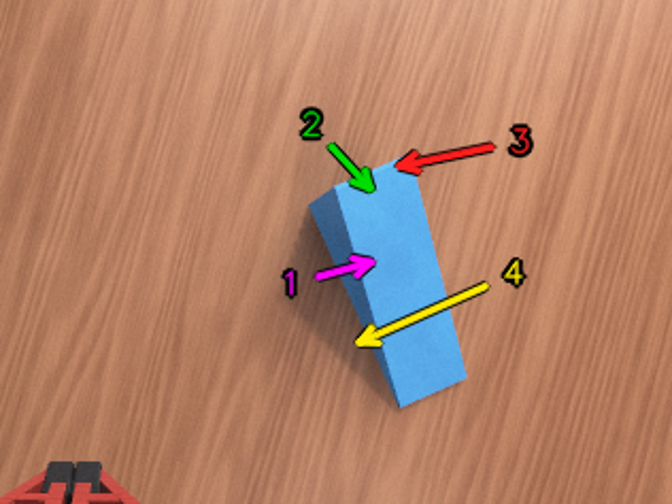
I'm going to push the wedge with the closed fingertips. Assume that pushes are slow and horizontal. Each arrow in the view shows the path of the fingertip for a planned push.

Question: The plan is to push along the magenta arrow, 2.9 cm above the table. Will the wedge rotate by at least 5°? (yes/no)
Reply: no
